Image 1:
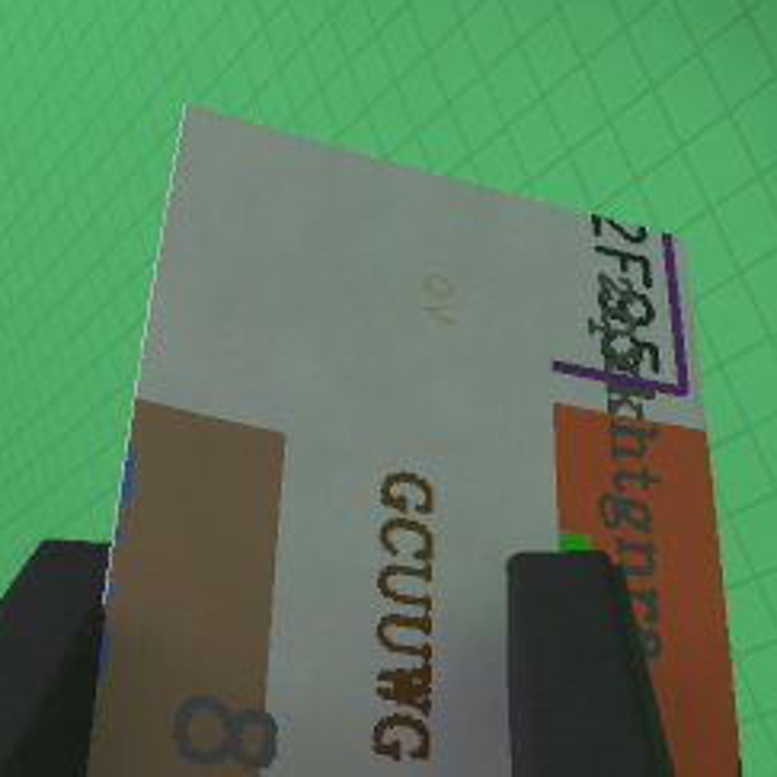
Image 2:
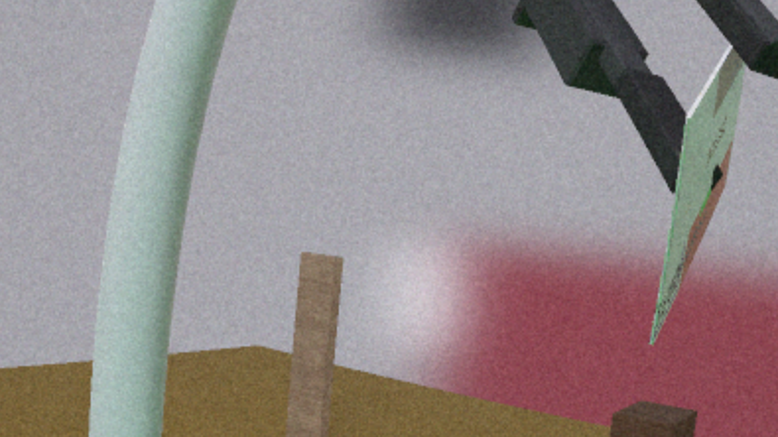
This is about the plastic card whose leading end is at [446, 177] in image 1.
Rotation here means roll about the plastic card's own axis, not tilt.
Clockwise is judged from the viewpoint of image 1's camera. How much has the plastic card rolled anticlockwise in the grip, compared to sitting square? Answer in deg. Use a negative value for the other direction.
-23.6
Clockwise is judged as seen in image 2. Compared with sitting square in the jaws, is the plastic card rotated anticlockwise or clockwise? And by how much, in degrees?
Anticlockwise, 23.6°
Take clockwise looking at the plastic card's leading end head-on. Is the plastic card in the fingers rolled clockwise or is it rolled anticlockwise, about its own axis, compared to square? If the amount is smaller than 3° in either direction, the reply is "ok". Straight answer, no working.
Anticlockwise
